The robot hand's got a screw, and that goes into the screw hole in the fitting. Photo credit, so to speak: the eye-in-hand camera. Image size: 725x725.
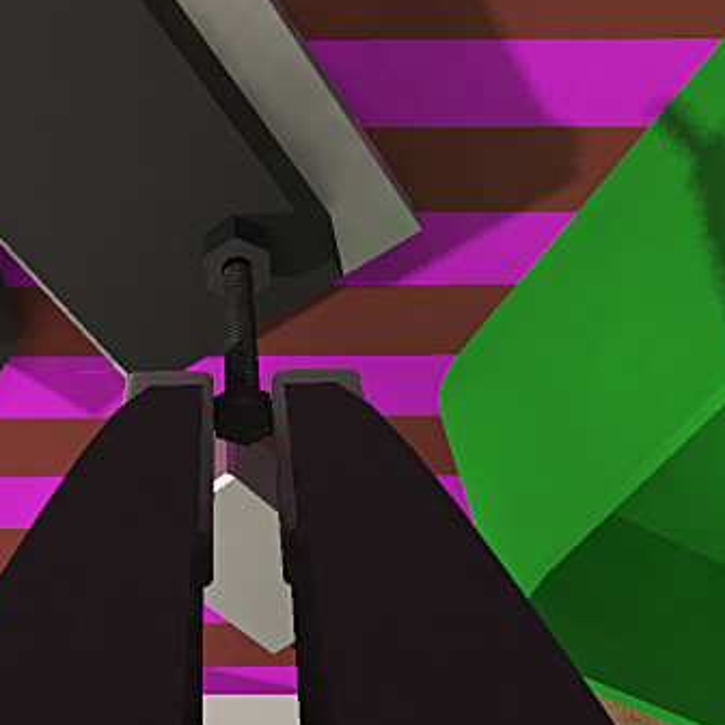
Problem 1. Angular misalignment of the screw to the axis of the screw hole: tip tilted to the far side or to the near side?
Near side

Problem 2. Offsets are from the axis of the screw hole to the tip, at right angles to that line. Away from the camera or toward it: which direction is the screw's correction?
Away from the camera.

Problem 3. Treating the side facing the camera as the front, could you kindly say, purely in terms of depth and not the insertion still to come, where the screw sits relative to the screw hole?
In front of it
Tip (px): [238, 275]
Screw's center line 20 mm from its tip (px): [241, 365]
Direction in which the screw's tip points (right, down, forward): [-0.01, -0.56, 0.83]
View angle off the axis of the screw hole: 29.2 degrees
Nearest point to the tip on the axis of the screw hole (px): [238, 314]
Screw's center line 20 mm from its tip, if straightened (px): [241, 361]
